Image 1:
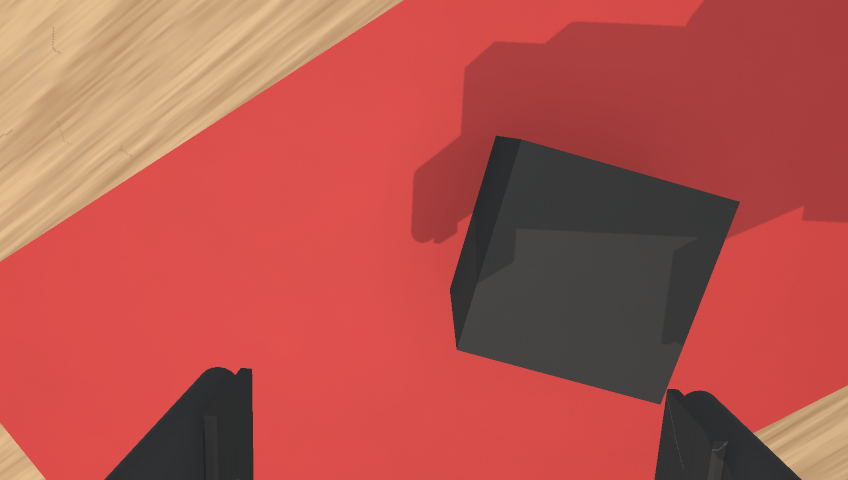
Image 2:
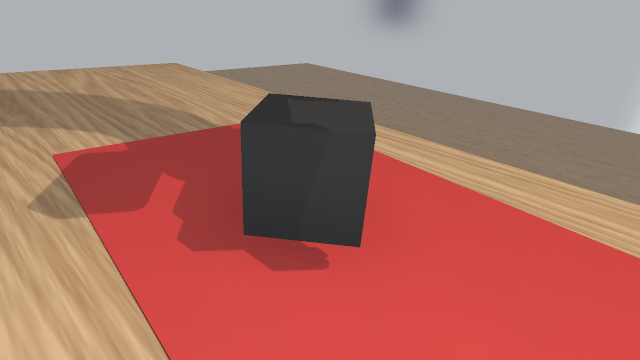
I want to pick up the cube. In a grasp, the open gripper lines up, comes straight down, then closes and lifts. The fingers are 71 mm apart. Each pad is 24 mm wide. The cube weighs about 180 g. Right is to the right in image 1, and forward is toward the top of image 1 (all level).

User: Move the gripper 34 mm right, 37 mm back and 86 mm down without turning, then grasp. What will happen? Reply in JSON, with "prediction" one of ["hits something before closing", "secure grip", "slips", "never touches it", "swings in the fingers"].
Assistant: {"prediction": "never touches it"}

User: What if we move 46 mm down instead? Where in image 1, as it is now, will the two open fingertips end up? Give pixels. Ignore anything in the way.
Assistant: [309, 336] and [586, 349]
